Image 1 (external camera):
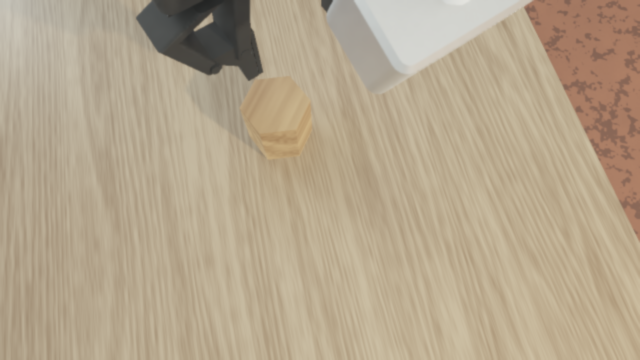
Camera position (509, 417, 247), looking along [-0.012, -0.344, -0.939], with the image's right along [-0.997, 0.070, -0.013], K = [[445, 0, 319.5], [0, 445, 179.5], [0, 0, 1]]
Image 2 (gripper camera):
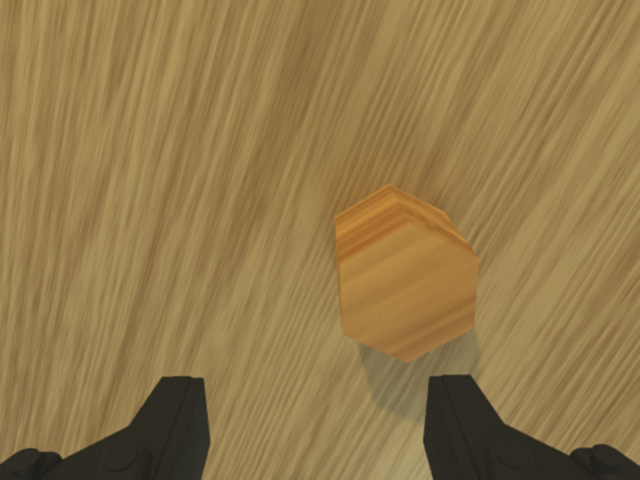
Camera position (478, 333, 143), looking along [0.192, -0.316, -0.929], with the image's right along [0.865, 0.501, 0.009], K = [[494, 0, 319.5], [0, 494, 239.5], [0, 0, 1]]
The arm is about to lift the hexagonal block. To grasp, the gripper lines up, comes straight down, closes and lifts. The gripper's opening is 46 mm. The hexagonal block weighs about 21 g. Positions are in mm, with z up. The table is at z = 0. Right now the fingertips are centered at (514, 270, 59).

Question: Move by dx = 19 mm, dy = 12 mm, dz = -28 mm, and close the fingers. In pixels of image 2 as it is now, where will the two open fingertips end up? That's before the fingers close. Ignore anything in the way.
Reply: (314, 333) and (488, 333)

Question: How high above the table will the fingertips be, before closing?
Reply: 31 mm

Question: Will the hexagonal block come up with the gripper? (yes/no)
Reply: yes

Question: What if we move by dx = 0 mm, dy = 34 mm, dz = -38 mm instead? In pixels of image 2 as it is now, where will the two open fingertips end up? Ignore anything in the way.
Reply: (293, 219) and (470, 218)

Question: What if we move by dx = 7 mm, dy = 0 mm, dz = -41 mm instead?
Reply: (257, 321) and (414, 320)

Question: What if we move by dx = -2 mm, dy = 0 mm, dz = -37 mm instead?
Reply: (226, 314) and (390, 314)

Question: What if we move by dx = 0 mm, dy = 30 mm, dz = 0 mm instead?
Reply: (274, 302) and (512, 301)

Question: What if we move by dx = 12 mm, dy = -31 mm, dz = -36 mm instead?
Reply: (224, 416) and (375, 415)
